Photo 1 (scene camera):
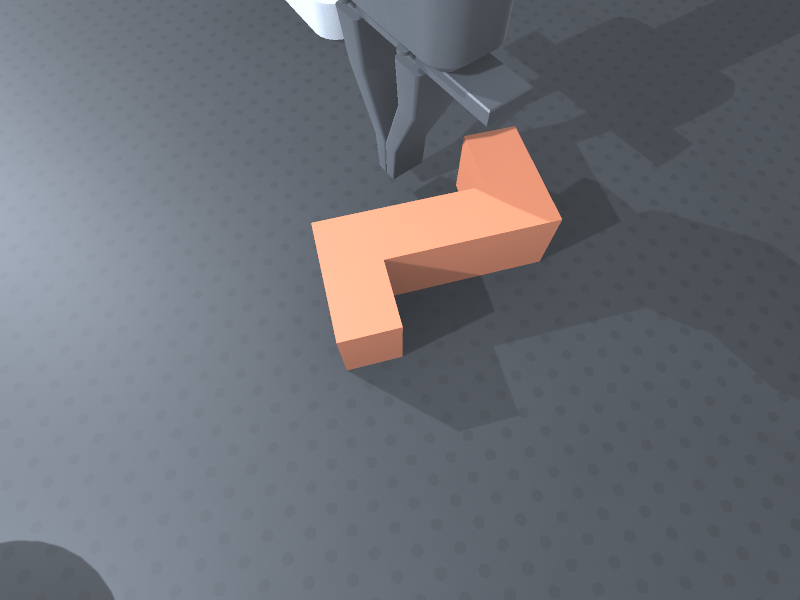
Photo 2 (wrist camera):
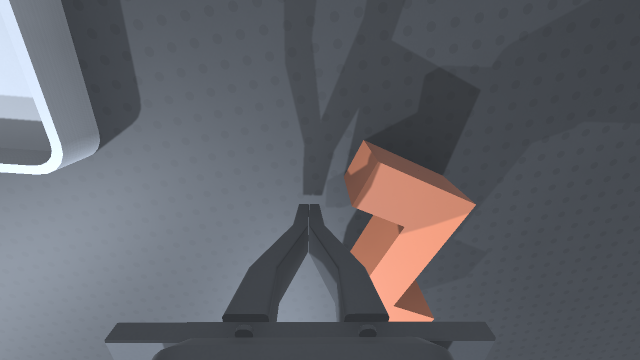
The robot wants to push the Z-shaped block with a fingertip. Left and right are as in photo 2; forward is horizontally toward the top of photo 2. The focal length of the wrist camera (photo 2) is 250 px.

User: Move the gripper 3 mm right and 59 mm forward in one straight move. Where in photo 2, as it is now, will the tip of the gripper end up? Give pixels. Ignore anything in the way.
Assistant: (313, 110)

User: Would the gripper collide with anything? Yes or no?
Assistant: No

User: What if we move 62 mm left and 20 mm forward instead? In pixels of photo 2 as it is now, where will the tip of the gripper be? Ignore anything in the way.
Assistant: (190, 188)

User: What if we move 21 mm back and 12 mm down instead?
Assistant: (309, 234)
